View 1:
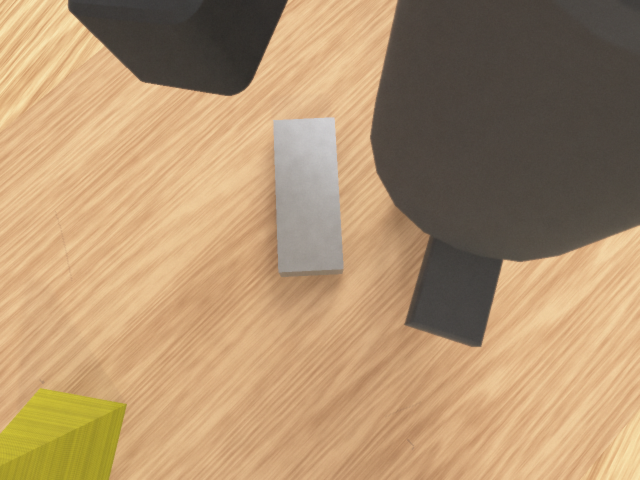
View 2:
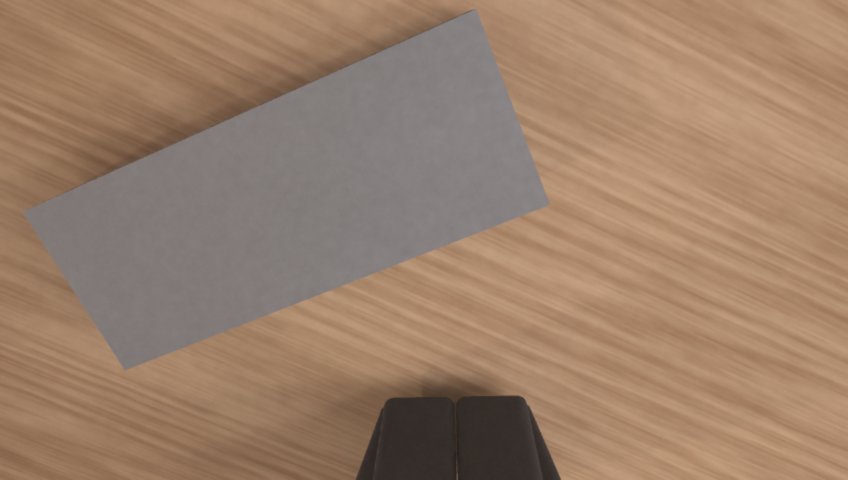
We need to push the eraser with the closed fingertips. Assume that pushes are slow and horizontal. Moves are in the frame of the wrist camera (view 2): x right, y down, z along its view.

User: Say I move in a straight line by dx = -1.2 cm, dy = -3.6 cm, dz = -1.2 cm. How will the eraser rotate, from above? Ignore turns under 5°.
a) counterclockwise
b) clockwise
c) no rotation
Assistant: a

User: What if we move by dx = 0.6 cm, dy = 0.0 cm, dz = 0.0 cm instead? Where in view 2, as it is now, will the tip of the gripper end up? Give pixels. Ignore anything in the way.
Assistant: (501, 456)

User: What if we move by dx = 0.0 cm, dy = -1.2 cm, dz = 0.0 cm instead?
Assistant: (458, 369)
